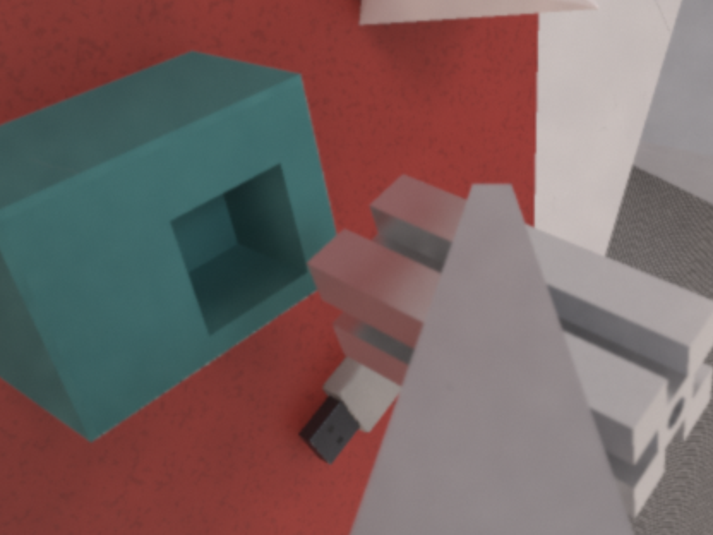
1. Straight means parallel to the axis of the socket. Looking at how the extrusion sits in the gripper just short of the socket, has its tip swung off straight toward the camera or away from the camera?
Its tip has swung 6° toward the camera.

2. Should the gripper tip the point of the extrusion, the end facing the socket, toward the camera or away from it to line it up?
Away from it

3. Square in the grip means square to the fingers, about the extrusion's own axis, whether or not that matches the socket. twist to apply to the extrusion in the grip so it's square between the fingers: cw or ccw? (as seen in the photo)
cw

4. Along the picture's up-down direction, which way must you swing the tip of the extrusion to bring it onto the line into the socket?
Downward

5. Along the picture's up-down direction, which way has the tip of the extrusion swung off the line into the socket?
Upward

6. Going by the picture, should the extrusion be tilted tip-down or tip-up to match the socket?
tip-down

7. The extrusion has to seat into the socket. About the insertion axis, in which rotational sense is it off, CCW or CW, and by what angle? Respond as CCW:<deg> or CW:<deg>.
CCW:12

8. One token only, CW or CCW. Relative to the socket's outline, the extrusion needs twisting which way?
CW

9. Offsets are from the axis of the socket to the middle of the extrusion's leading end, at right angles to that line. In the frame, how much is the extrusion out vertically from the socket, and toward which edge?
4.7 mm, toward the top edge

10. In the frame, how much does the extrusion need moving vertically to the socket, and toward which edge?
4.7 mm, toward the bottom edge
